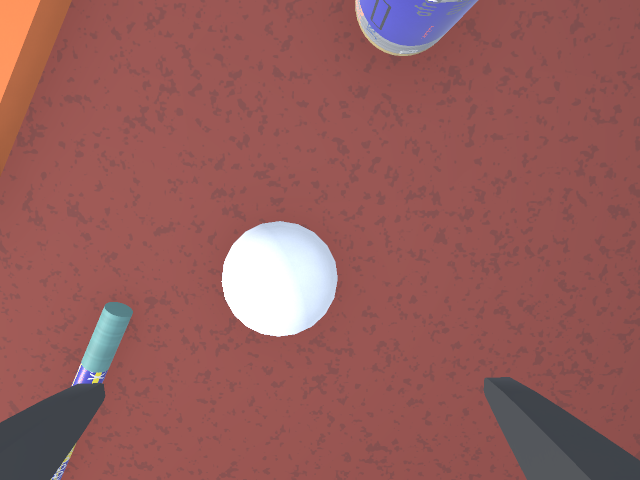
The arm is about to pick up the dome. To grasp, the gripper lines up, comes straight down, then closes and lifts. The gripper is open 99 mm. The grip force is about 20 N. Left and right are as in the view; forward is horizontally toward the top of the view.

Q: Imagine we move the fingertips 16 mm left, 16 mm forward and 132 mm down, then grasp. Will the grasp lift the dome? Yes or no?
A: No
